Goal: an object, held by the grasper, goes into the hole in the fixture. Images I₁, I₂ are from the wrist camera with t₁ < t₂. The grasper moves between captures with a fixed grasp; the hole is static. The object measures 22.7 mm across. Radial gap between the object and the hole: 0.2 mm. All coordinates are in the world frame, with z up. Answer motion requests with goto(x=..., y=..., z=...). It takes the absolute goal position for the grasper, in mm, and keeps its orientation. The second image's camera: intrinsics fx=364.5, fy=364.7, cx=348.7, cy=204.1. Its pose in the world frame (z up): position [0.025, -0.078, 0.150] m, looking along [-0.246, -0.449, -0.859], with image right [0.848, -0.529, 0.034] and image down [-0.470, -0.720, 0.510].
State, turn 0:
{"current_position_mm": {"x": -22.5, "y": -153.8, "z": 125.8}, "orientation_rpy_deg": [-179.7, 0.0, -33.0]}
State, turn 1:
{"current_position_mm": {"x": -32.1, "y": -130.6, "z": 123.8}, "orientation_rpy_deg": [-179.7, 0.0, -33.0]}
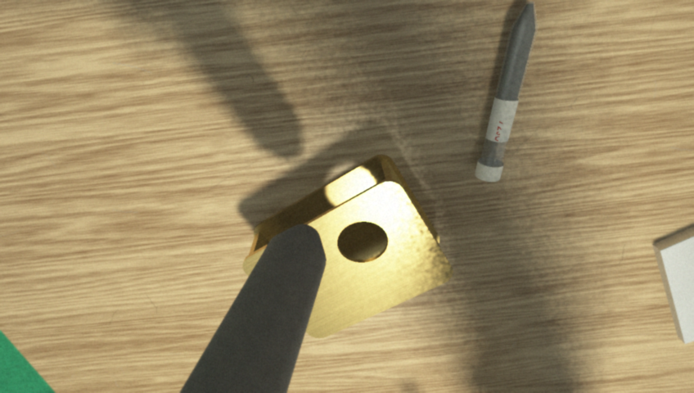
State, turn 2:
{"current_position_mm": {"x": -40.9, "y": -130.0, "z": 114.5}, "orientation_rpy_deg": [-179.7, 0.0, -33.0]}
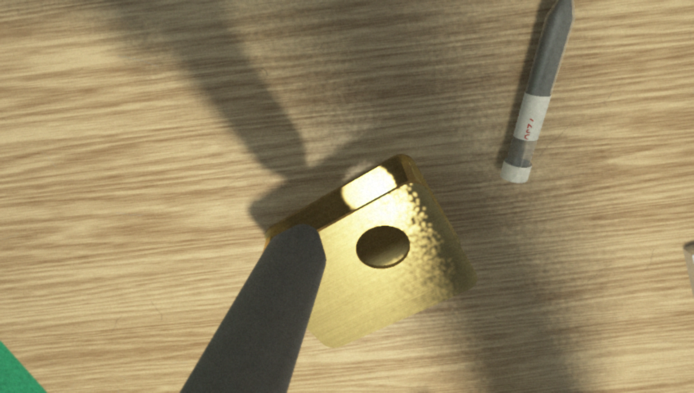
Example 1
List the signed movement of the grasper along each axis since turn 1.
{"x": -8.8, "y": 0.6, "z": -9.3}
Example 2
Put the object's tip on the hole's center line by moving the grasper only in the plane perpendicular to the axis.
goto(x=-17.7, y=-153.4, z=114.5)
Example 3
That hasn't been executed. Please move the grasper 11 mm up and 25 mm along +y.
goto(x=-40.9, y=-105.0, z=125.5)
